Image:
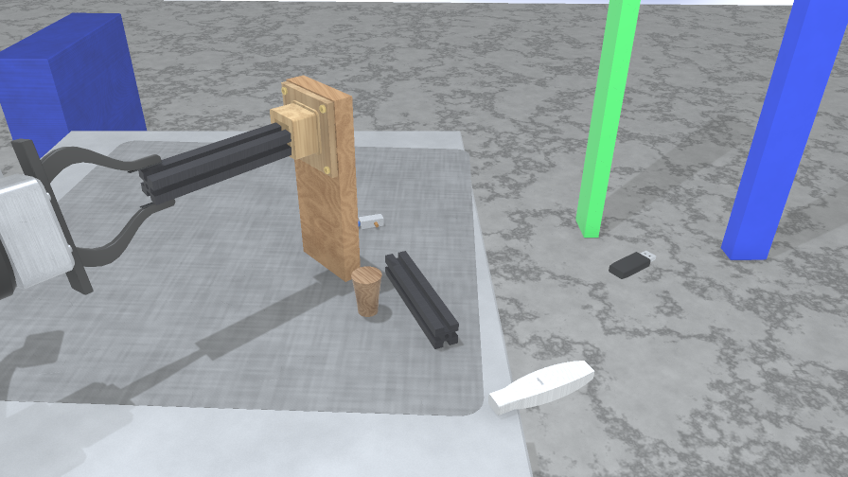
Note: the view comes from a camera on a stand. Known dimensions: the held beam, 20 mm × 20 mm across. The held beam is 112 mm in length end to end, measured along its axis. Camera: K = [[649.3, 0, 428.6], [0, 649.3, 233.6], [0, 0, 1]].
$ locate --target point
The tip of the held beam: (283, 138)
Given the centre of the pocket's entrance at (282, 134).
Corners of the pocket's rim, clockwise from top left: (274, 118), (288, 126), (291, 150), (277, 142)
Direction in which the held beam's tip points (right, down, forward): [0.70, -0.38, 0.60]
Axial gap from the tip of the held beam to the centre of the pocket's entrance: 1 mm
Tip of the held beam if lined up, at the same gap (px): (281, 134)
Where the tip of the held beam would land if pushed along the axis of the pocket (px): (285, 138)
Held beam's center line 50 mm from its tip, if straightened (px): (225, 156)
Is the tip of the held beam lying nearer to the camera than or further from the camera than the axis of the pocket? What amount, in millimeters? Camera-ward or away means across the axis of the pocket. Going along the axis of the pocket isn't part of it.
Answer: Nearer, 2 mm
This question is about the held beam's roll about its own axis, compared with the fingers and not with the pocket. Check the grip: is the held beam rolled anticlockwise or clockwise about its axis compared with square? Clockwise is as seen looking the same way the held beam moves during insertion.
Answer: Clockwise
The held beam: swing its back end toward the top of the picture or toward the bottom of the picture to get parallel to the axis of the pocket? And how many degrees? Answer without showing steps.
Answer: Up, 2 degrees
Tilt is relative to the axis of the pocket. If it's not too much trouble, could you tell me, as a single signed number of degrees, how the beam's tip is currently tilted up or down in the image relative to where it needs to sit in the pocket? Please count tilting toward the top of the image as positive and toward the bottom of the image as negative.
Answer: +2°
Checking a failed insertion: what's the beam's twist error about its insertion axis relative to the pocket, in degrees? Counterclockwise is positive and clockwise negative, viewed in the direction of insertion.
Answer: -10°
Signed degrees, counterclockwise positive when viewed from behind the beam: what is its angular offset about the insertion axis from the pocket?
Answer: -10
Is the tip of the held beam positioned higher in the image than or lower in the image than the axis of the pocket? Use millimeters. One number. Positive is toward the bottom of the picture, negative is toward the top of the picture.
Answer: 3
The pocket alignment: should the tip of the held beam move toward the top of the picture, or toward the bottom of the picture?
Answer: Up
